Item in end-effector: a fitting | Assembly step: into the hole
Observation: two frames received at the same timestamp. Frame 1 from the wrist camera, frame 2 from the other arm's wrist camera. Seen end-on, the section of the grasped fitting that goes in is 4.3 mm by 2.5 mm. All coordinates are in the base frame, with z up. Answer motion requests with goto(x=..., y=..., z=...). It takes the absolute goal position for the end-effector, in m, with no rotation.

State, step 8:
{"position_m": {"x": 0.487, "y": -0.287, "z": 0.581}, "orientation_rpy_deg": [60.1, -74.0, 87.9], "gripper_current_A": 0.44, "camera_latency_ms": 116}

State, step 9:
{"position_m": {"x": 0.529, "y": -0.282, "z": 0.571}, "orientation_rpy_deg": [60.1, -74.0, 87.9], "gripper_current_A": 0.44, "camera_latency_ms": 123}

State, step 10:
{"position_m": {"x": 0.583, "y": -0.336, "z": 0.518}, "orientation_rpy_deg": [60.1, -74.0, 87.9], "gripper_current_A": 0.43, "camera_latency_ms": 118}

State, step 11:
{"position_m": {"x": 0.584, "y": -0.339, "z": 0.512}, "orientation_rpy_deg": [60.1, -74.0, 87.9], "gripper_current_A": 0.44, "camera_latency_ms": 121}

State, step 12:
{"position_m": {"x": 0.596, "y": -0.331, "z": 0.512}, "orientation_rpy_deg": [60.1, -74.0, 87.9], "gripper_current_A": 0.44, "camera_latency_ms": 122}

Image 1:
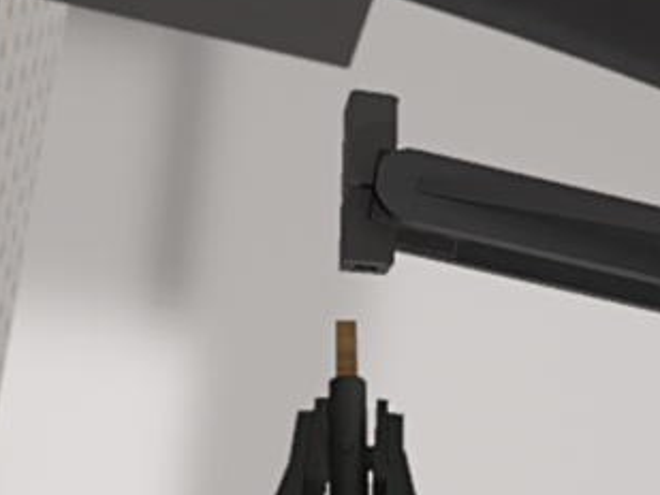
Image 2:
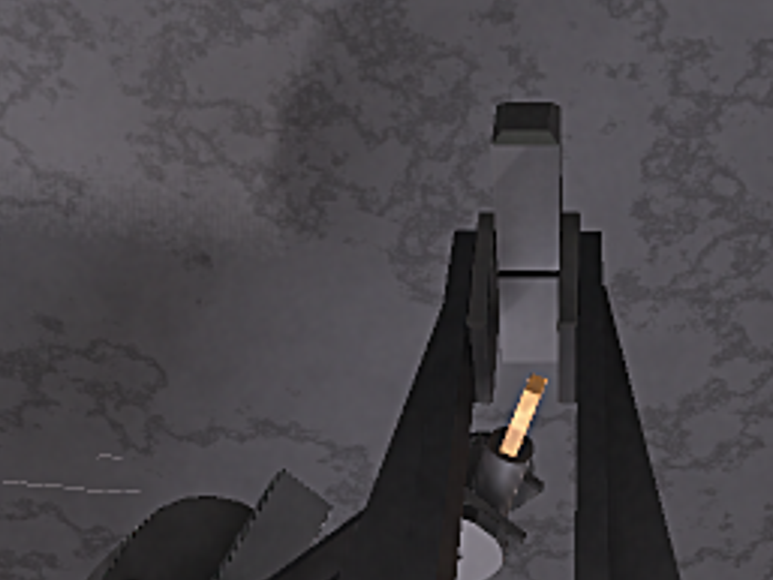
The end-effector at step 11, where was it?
{"x": 0.584, "y": -0.339, "z": 0.512}
